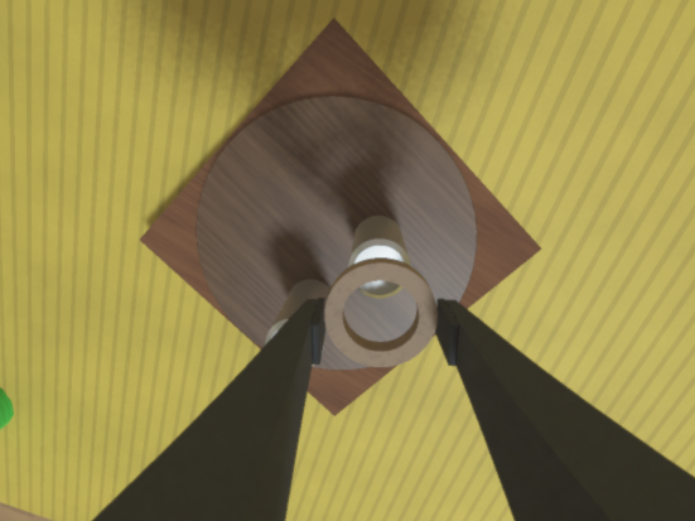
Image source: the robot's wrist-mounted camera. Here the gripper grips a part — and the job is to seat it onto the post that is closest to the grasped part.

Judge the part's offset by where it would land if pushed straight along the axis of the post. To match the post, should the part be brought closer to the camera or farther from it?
Closer
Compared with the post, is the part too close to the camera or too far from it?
Too far
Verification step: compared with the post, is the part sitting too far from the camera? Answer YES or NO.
YES
